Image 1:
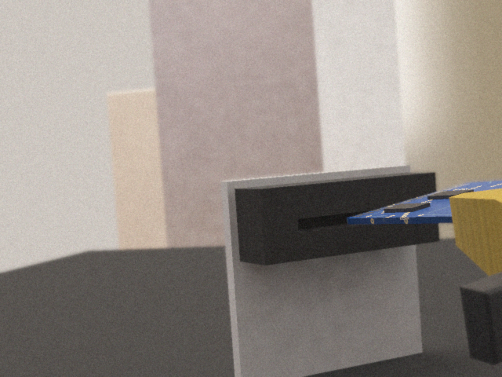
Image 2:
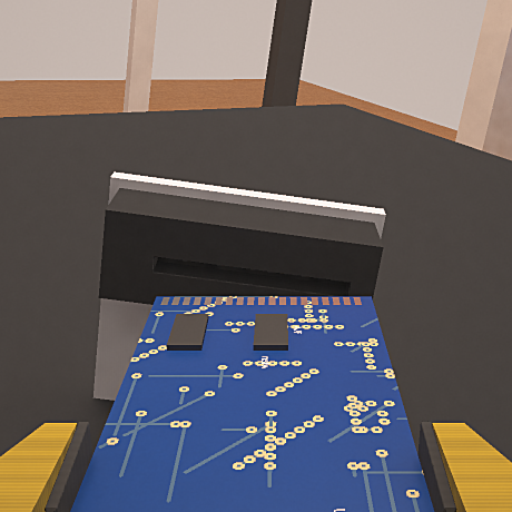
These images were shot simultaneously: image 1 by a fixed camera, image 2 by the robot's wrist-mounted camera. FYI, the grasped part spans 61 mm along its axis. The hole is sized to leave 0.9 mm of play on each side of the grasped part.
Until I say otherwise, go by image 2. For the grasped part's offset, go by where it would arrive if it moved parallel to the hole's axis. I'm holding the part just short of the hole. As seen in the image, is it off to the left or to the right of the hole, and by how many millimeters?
To the right, 2.7 mm
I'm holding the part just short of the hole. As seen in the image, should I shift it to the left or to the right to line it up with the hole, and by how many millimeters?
To the left, 2.7 mm
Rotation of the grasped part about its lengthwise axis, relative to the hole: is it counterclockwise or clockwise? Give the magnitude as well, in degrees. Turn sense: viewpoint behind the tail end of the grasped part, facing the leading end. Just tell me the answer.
8° counterclockwise
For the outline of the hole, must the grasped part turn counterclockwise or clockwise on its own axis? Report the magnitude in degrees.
8° clockwise
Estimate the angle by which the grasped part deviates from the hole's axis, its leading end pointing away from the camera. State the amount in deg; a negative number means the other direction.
+3
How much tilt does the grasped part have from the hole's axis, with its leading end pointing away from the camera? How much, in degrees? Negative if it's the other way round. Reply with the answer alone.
+3
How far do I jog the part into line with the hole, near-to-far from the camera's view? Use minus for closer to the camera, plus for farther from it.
+4.3 mm
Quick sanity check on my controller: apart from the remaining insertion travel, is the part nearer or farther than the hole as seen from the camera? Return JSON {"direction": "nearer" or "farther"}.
{"direction": "nearer"}
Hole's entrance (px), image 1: (362, 218)
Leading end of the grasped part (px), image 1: (409, 202)
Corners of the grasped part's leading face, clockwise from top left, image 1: (346, 218), (466, 182), (467, 188), (347, 224)
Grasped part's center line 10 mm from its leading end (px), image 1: (432, 201)
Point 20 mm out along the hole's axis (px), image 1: (405, 220)
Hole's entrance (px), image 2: (251, 277)
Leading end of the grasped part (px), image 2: (264, 300)
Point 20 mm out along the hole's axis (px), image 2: (248, 321)
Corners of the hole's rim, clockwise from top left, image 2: (154, 257), (350, 283), (347, 297), (152, 272)
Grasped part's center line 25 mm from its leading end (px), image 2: (260, 365)
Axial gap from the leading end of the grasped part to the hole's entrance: 19.1 mm
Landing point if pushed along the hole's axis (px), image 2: (265, 259)
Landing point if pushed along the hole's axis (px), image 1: (368, 201)
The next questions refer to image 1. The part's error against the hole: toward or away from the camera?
Away
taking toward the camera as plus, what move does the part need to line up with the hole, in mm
+1.7 mm
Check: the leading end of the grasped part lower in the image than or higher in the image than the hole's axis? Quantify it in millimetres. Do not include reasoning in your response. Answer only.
4.8 mm higher
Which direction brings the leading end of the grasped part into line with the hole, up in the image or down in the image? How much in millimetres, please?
4.8 mm down
